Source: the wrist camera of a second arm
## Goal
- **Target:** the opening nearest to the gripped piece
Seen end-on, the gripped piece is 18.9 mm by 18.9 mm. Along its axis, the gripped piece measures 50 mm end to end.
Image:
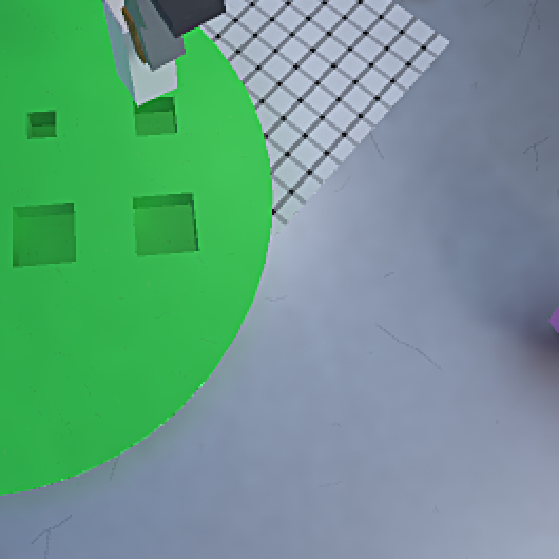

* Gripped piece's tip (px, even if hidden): [147, 81]
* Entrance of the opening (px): [155, 116]
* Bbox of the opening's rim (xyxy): [133, 96, 177, 136]
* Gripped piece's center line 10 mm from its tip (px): [145, 67]
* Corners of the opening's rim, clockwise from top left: [133, 99], [173, 96], [177, 133], [136, 136]
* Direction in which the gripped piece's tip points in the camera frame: [0.06, 0.47, 0.88]
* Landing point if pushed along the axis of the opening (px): [148, 116]
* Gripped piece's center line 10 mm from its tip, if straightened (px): [147, 69]
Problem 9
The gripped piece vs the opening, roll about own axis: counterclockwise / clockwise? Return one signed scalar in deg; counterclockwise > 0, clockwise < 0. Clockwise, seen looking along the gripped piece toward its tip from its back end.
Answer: 22
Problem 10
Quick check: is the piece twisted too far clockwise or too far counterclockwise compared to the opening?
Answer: counterclockwise
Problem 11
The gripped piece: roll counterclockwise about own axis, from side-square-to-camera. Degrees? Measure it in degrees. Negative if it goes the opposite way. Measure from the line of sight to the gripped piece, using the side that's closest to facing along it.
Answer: 19
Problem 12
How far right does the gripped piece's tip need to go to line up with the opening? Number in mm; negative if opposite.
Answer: 3
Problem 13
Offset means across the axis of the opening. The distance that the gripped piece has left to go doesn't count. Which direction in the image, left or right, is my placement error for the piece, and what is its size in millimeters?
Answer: Left, 3 mm
